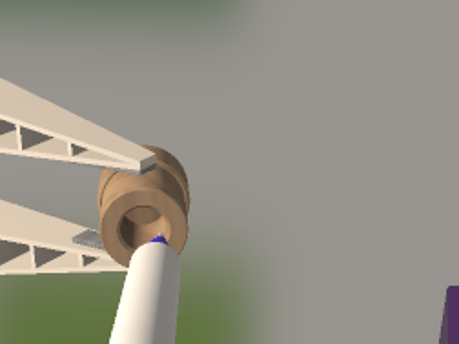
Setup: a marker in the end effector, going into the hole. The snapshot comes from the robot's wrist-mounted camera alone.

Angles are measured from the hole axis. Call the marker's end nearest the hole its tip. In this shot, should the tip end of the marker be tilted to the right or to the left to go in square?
It should be tilted to the left.
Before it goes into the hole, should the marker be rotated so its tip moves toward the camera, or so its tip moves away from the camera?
It should be rotated so its tip moves toward the camera.
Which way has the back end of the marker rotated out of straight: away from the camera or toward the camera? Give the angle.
Toward the camera, 7°
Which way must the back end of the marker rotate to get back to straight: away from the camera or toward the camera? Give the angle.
Away from the camera, 7°
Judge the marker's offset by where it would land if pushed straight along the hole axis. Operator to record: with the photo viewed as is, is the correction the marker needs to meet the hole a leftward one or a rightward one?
Leftward
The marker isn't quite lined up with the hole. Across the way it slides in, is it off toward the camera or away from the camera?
toward
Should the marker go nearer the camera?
No
